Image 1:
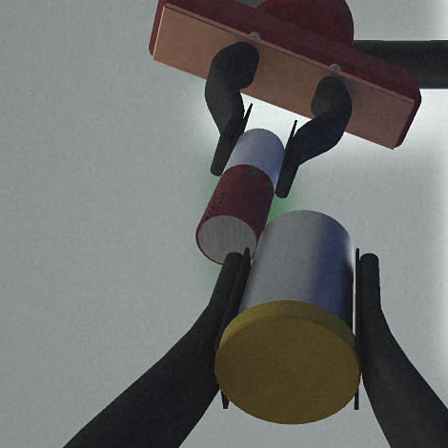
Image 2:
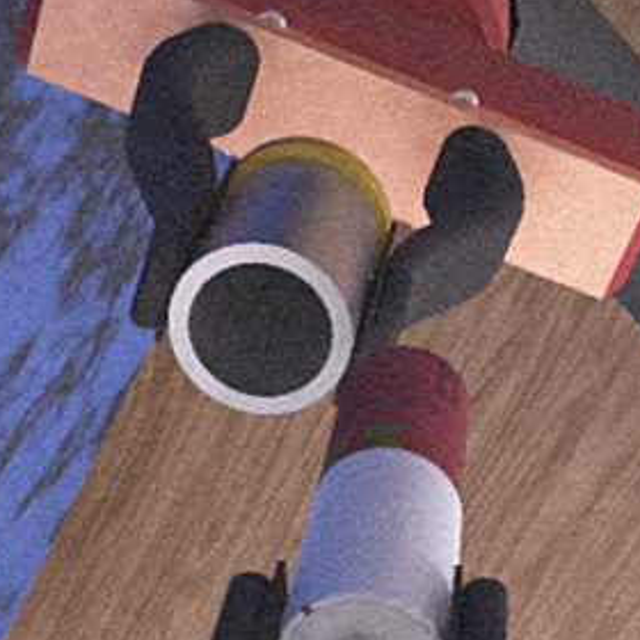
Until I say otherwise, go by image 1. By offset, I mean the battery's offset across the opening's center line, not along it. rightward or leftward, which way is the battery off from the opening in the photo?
leftward
